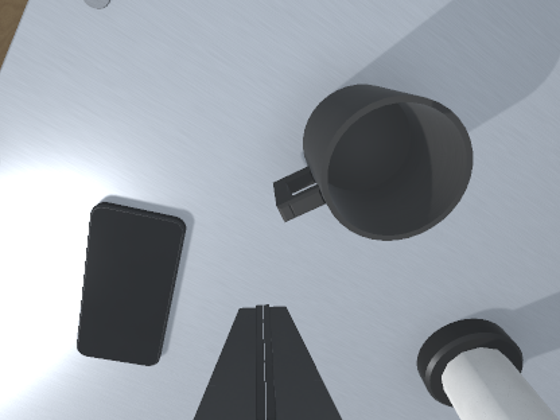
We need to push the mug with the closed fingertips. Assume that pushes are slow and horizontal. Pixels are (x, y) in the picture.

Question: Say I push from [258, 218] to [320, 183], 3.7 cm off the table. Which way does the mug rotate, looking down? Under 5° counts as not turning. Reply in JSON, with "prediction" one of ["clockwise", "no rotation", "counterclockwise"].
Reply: {"prediction": "no rotation"}
